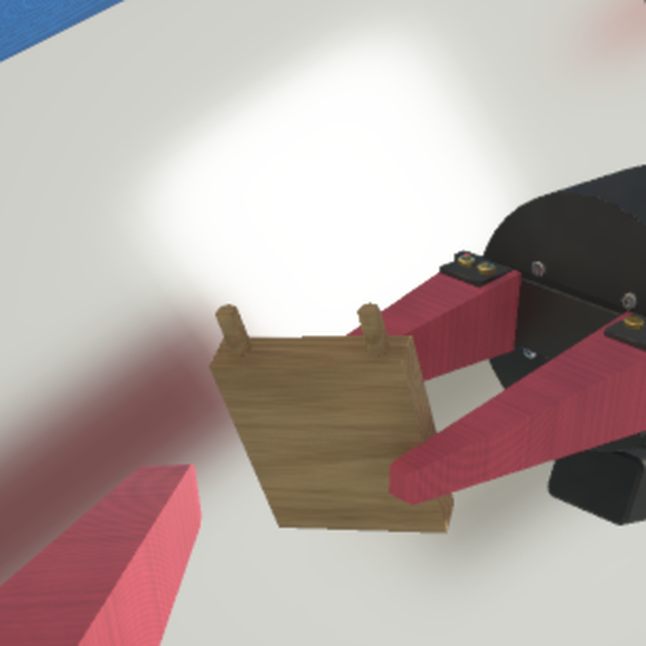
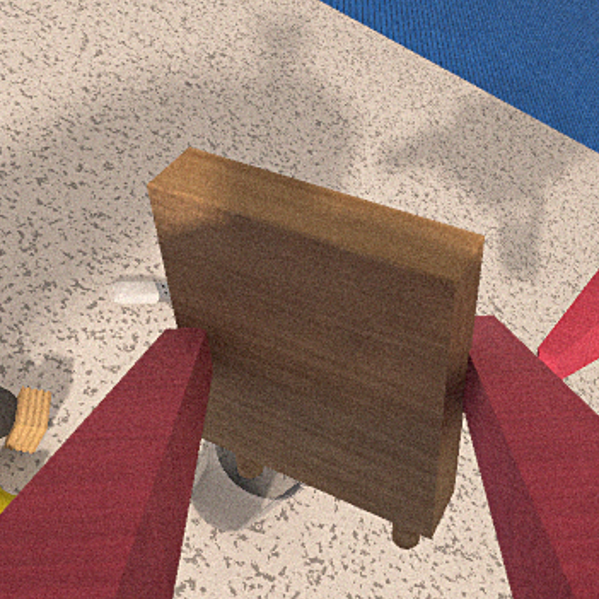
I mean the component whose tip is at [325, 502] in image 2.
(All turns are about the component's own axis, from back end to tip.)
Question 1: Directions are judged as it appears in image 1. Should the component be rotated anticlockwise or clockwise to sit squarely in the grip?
clockwise
